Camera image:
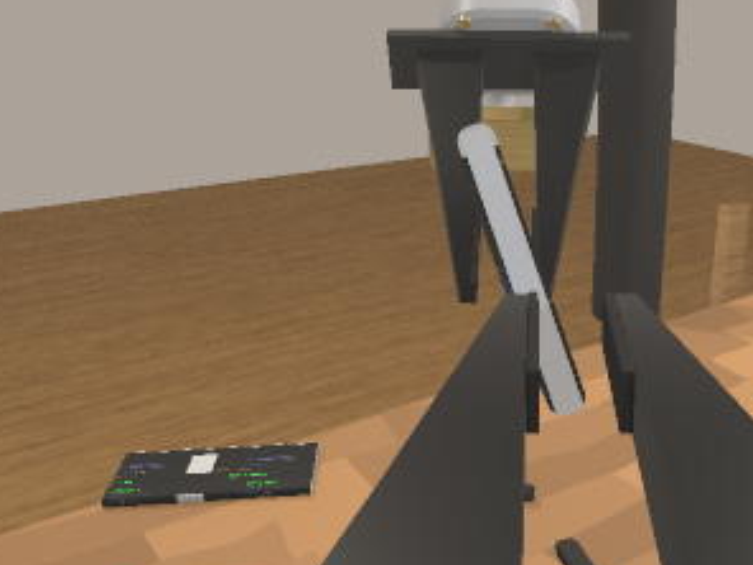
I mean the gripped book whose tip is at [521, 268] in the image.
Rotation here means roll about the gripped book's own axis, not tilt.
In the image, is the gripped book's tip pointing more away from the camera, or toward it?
toward
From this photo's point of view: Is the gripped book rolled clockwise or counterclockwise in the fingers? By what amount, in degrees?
counterclockwise, 20°
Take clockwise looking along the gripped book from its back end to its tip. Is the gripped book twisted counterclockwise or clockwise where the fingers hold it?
clockwise
